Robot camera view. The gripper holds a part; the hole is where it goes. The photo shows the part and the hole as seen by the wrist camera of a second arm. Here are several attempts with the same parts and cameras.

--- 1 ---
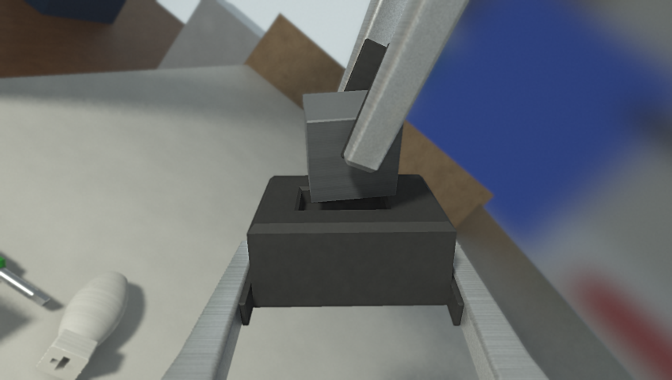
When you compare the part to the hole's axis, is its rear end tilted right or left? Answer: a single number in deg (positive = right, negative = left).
0
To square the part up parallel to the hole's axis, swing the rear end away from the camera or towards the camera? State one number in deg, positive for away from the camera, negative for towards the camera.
17
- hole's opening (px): x=342, y=197
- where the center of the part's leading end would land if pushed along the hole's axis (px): x=349, y=195

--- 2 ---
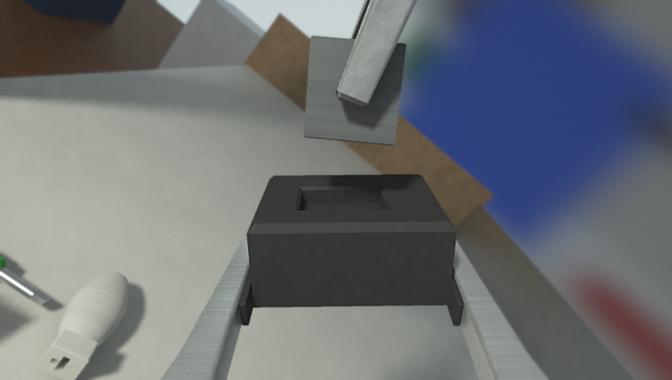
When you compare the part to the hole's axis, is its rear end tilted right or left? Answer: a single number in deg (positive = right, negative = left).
5
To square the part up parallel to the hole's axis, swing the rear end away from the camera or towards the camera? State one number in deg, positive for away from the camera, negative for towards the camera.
-8
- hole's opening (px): x=342, y=197
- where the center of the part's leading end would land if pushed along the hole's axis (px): x=349, y=196

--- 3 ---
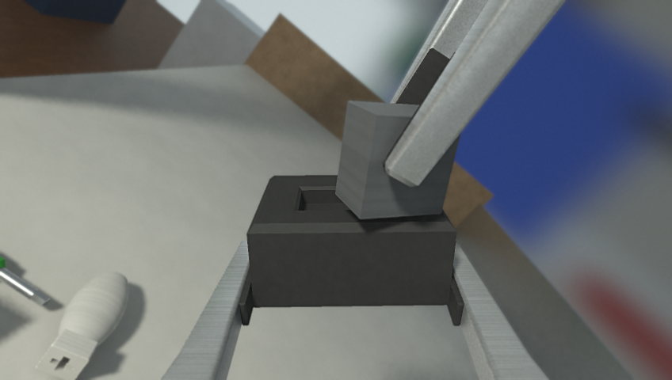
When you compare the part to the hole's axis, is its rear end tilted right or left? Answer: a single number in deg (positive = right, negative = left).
7
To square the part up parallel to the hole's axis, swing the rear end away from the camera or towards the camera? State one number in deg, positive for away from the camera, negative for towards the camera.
-1
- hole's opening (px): x=342, y=197
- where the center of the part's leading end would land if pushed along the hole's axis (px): x=386, y=213

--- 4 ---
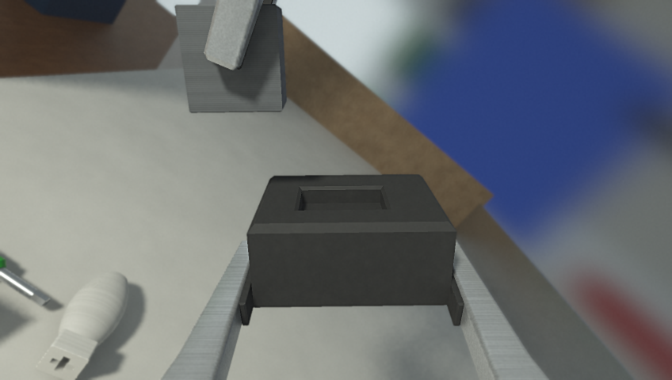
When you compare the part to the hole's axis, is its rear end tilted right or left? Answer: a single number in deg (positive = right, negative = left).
0
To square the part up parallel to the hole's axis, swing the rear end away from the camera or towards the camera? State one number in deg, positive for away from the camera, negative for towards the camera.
0
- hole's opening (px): x=342, y=197
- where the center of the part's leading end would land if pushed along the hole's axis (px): x=249, y=195

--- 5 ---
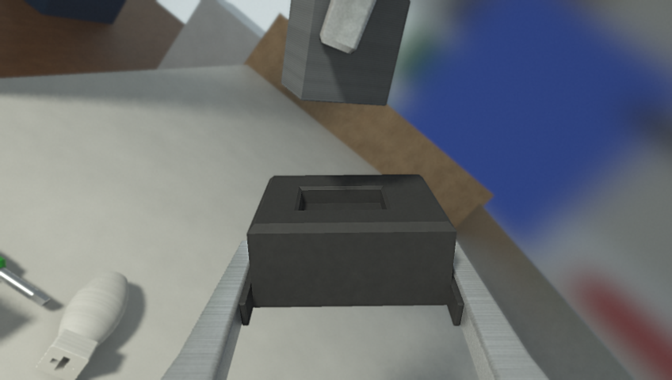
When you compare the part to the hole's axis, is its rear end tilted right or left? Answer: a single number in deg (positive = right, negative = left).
10
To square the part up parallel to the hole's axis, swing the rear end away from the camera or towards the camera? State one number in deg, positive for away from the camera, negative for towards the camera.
4
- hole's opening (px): x=342, y=197
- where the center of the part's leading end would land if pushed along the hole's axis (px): x=334, y=200
